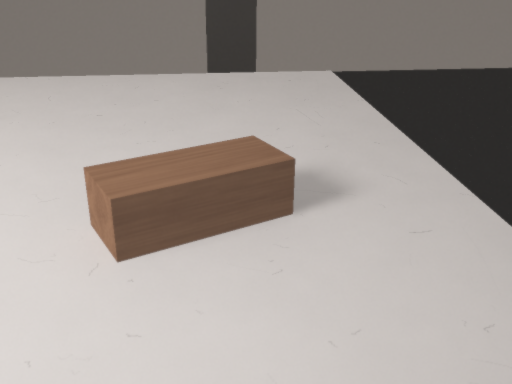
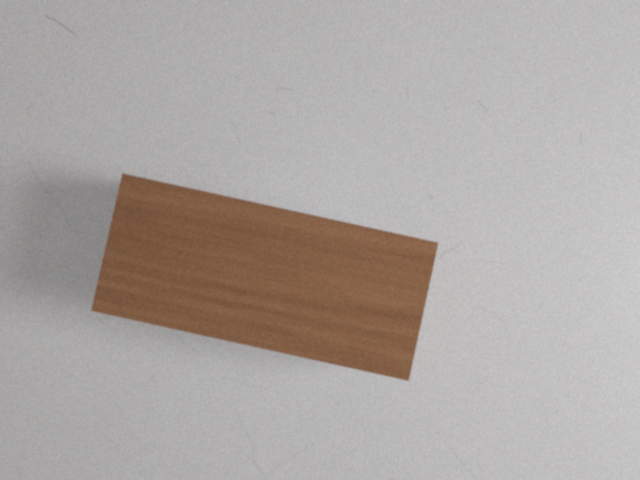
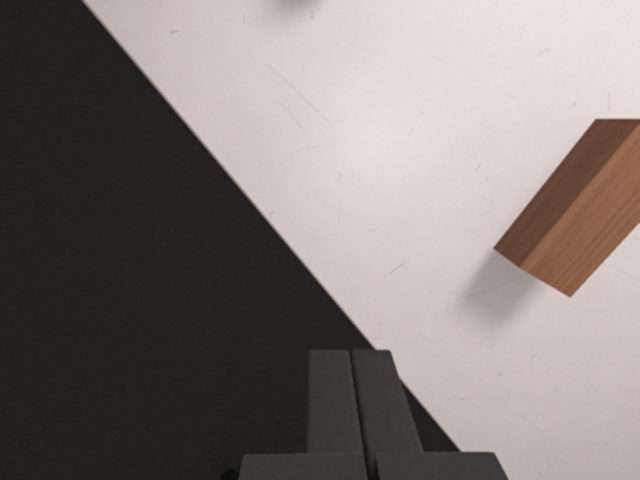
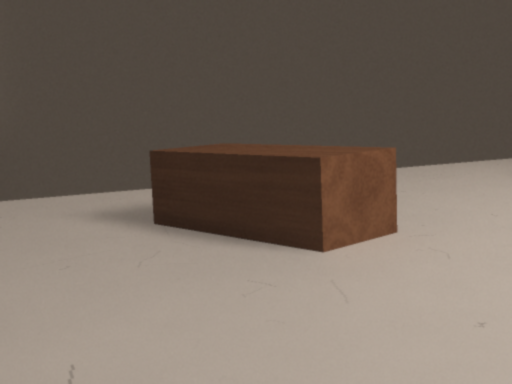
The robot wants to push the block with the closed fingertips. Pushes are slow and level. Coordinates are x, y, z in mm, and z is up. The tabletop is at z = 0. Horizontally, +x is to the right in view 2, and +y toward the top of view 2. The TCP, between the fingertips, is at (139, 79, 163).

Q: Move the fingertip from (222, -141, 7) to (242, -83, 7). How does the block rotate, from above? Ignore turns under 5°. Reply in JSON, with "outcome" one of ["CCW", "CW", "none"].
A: {"outcome": "CCW"}
